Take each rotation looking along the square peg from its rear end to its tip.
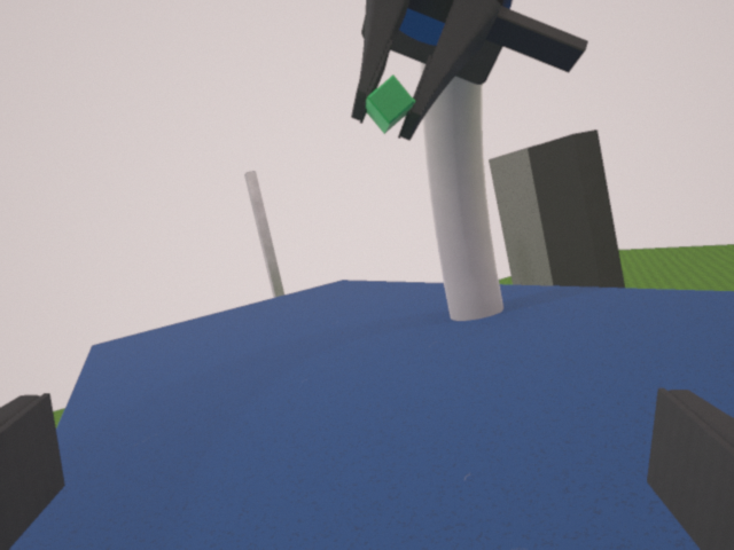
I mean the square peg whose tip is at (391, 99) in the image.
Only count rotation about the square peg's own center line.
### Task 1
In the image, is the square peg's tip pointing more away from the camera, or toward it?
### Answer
Toward

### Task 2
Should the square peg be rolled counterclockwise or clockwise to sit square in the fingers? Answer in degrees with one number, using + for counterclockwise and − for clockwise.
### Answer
-28
